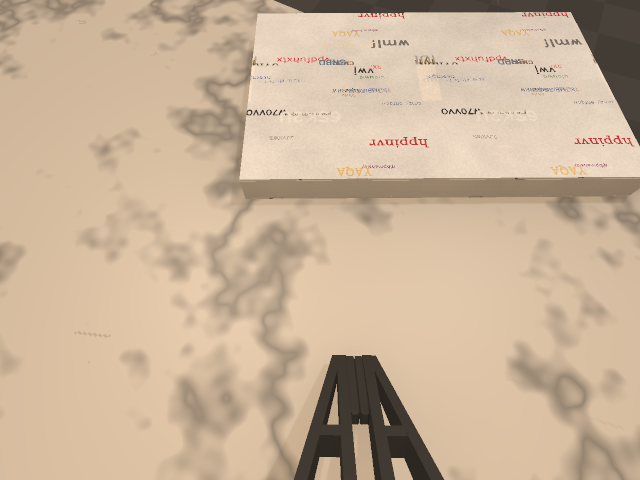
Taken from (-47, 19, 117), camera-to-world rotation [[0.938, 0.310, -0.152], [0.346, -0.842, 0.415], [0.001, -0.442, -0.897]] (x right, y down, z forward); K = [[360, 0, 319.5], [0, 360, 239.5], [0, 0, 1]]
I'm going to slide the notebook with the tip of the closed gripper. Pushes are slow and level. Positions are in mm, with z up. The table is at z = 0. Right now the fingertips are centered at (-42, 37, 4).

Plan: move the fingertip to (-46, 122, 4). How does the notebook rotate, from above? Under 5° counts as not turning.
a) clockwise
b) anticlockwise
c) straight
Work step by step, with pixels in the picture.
The push goes from (353, 360) to (409, 147).
In the picture, it goes mostly up.
The center of mass is at (424, 95). Projected to the push's height, it's at (423, 99).
The push's line passes through the center of mass.
Pushing up, through the center of mass, slides it with almost no turn.
Answer: c

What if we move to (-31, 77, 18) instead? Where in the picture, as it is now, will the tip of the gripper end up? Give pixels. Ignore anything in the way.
(432, 239)
